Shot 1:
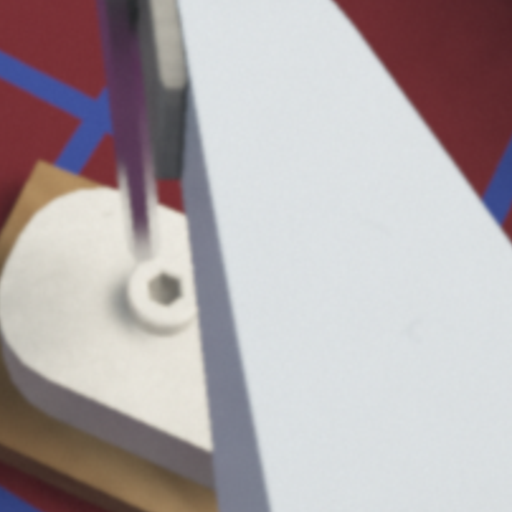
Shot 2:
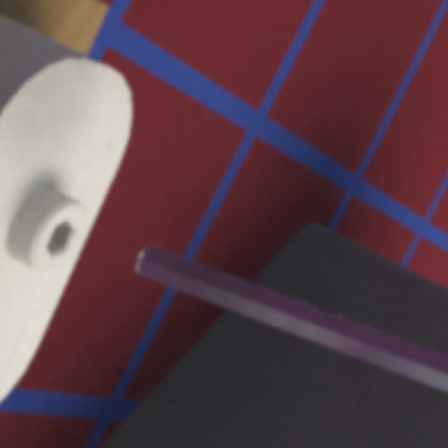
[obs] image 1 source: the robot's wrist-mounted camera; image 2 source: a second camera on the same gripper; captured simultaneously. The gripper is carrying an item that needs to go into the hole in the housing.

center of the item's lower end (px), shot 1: (144, 249)
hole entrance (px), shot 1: (164, 288)
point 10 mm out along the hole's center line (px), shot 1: (166, 248)
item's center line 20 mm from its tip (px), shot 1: (132, 138)
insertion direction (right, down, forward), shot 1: [0.04, 0.60, 0.80]
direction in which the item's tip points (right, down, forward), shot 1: [0.11, 0.67, 0.74]
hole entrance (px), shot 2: (61, 238)
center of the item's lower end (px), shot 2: (145, 259)
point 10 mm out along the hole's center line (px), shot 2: (145, 282)
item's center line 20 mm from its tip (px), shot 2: (333, 330)
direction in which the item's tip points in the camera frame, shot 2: [-0.93, -0.33, 0.16]
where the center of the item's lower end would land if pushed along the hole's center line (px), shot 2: (65, 218)
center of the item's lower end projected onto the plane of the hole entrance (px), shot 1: (142, 287)
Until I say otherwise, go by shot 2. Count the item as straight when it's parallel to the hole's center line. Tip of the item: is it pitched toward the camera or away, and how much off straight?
Toward, 2°
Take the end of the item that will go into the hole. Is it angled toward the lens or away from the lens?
Toward the lens
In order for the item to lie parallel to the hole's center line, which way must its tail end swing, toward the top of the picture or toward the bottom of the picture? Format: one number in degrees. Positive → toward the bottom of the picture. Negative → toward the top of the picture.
6
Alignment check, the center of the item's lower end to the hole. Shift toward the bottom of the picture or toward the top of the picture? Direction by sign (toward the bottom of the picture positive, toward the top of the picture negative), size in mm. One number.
2
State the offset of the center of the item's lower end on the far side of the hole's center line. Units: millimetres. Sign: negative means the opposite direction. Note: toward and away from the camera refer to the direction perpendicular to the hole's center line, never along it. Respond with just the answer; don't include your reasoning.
-1
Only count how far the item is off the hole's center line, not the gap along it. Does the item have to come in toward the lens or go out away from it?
out
